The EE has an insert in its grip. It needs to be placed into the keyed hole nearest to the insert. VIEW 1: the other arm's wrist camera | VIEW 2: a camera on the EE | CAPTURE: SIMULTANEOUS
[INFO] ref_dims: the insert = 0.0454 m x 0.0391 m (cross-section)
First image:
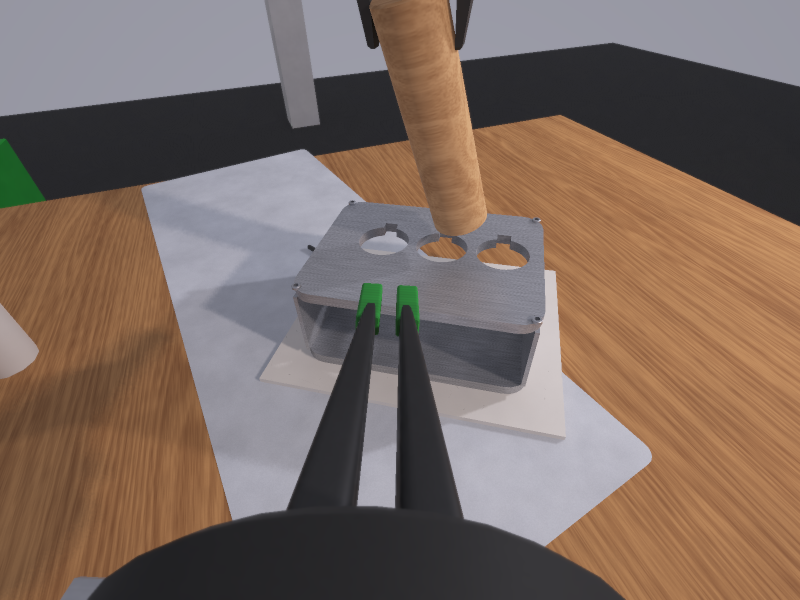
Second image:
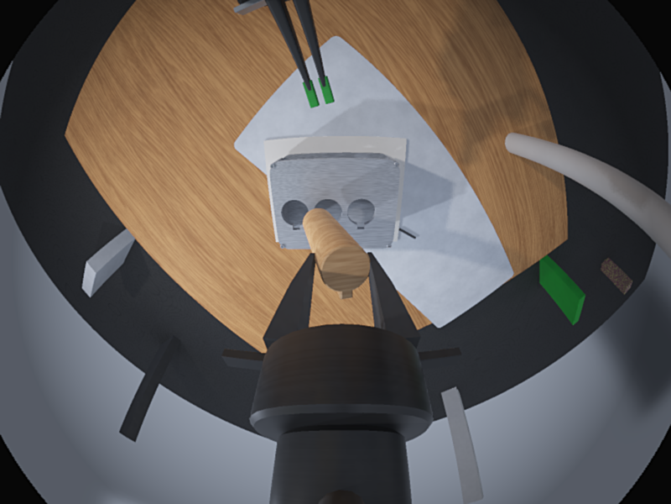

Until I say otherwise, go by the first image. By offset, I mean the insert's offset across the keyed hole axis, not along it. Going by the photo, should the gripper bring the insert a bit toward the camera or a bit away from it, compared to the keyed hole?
A bit toward the camera, 3.7 mm.
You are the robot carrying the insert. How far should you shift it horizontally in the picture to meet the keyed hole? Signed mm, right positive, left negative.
-12.8 mm
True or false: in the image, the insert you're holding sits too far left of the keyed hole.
False
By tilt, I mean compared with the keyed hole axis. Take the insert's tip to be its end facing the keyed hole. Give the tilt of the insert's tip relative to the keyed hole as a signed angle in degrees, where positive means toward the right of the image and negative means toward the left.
+14°
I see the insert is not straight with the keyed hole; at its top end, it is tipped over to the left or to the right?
It is tipped to the left.
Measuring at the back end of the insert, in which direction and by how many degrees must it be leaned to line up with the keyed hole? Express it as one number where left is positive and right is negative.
-14°
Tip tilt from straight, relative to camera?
8° away from the camera.
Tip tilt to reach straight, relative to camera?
8° toward the camera.
